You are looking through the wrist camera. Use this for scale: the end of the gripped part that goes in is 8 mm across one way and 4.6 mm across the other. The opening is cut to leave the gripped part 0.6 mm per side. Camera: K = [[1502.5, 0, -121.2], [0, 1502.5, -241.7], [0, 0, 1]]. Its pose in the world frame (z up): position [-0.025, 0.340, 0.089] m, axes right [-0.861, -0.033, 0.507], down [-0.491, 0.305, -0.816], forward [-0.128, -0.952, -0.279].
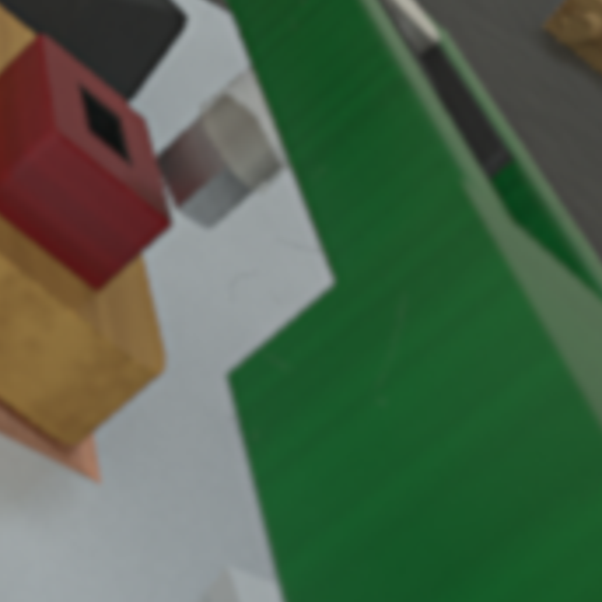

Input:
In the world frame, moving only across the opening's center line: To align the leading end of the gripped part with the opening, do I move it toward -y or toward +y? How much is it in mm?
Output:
-y, 7.8 mm
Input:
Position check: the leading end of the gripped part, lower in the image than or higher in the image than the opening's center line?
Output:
Lower
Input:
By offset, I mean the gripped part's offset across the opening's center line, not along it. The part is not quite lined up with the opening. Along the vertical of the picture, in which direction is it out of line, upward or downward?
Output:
Downward
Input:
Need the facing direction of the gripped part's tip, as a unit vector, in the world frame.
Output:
[0.19, 0.00, -0.98]
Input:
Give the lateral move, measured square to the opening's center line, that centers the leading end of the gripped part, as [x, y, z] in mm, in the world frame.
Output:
[7.0, -7.8, 1.3]
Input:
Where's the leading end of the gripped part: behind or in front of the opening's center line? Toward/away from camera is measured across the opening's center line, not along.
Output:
In front
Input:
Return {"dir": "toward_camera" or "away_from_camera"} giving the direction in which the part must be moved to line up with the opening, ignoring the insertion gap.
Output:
{"dir": "away_from_camera"}
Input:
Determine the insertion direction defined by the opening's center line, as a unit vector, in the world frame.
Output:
[0.19, 0.00, -0.98]
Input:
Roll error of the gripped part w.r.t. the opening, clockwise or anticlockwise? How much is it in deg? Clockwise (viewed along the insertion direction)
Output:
Anticlockwise, 10°
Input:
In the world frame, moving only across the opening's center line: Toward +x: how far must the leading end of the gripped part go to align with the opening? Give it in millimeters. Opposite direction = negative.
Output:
7.0
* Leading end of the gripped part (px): (179, 195)
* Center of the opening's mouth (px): (104, 123)
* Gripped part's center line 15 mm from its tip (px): (289, 96)
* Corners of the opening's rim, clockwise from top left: (80, 84), (119, 116), (130, 164), (89, 131)
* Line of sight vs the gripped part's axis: 72°
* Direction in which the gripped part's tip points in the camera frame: [-0.66, 0.71, 0.25]
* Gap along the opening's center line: 2.0 mm
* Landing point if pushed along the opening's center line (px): (165, 207)
